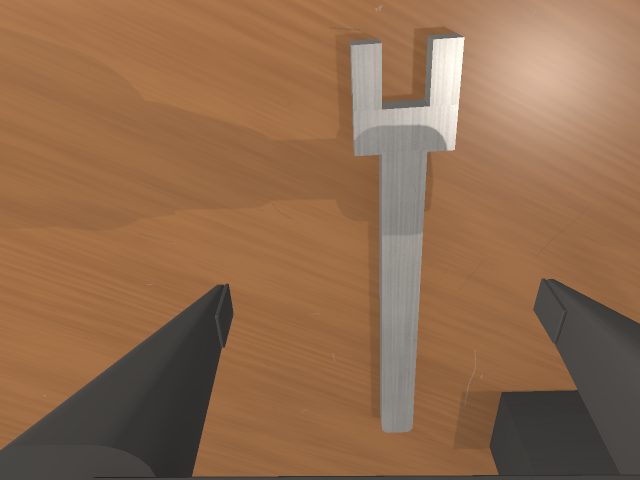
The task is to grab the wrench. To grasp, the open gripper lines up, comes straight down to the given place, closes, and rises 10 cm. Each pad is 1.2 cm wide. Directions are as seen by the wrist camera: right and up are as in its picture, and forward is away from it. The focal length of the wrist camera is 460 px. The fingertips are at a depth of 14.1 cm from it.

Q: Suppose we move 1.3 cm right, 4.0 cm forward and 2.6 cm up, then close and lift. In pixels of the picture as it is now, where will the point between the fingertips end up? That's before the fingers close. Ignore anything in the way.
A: [402, 216]

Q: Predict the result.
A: It's held firmly, and lifts cleanly.

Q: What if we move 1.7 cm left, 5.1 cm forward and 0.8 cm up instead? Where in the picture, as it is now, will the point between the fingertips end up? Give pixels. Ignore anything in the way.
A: [324, 262]

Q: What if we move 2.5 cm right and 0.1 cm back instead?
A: [466, 296]
